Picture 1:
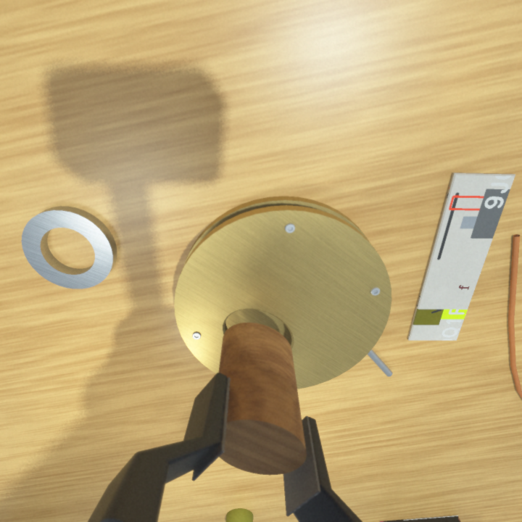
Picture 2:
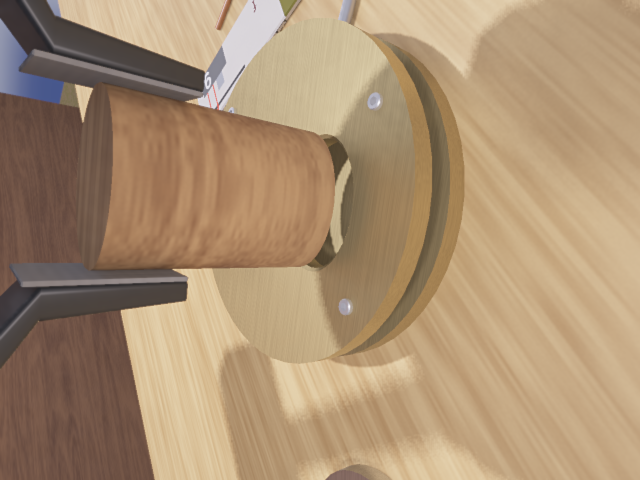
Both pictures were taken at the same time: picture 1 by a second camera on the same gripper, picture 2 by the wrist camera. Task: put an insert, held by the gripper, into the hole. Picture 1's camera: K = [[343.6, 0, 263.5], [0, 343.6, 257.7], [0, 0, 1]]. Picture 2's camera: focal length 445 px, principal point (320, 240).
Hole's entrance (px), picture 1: (258, 335)
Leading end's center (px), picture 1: (257, 347)
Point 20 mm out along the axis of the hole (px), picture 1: (259, 364)
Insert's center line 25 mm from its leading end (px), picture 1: (258, 388)
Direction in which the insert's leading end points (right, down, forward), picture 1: [-0.03, -0.45, 0.89]
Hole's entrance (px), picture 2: (316, 203)
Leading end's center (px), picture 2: (301, 199)
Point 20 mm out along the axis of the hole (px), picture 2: (256, 197)
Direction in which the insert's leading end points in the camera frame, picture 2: [0.76, 0.03, 0.65]
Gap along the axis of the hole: 6.8 mm
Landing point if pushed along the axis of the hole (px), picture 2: (320, 201)
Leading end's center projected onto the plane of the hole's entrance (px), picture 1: (257, 338)

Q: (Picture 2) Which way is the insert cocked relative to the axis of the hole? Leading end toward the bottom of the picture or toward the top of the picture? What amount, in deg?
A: 0°

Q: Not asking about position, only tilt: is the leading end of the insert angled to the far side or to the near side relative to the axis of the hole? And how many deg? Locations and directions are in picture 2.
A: 0°

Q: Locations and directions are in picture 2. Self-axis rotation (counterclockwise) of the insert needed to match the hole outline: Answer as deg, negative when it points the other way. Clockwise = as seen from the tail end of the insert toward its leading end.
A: -2

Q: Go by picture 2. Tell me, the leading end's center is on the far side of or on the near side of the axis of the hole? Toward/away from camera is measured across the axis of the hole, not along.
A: Near side
